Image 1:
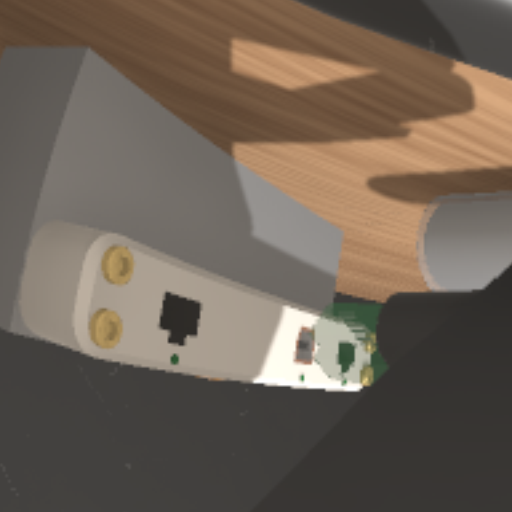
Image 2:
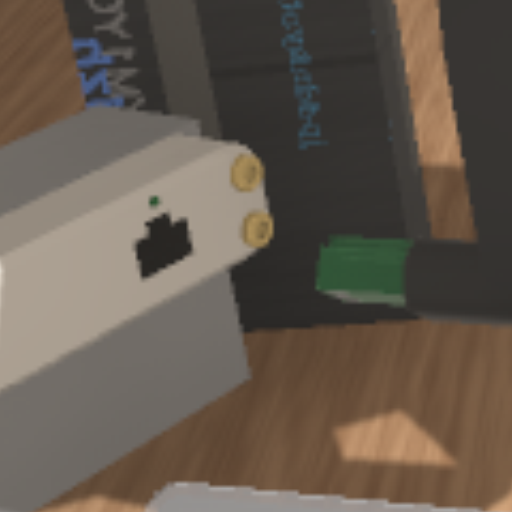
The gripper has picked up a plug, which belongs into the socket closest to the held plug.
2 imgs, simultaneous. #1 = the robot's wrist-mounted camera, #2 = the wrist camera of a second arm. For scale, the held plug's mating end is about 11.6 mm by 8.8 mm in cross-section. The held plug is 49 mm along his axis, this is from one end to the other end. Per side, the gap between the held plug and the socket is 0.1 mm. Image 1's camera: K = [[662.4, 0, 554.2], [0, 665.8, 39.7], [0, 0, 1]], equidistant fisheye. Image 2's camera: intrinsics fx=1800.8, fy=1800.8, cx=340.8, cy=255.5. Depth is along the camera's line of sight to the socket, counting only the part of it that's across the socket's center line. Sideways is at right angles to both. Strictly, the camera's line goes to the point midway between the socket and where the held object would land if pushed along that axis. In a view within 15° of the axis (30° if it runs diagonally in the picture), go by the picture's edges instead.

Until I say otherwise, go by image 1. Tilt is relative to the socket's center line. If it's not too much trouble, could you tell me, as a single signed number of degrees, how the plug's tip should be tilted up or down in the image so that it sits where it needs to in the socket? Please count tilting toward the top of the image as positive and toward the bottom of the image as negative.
+3.3°
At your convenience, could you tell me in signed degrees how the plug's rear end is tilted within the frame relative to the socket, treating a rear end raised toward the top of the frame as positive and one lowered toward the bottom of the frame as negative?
+3.3°
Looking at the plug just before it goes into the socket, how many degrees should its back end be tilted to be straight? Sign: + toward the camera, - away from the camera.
-20.0°
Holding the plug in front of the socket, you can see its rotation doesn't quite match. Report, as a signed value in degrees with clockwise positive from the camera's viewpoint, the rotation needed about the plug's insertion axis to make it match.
-35.3 degrees
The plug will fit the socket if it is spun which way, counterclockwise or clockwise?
counterclockwise
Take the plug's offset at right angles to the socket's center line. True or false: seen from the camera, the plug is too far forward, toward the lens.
True
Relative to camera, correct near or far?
Far
